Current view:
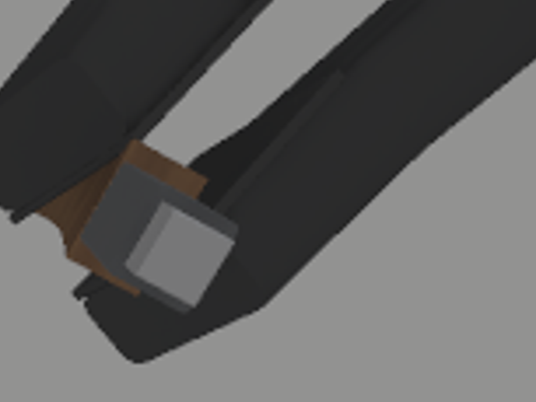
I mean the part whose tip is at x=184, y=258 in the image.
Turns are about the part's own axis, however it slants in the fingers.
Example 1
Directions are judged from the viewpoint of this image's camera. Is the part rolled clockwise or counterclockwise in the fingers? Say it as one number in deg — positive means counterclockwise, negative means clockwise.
20
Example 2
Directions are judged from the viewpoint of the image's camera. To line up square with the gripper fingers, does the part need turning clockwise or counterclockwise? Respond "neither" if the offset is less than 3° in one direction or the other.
clockwise
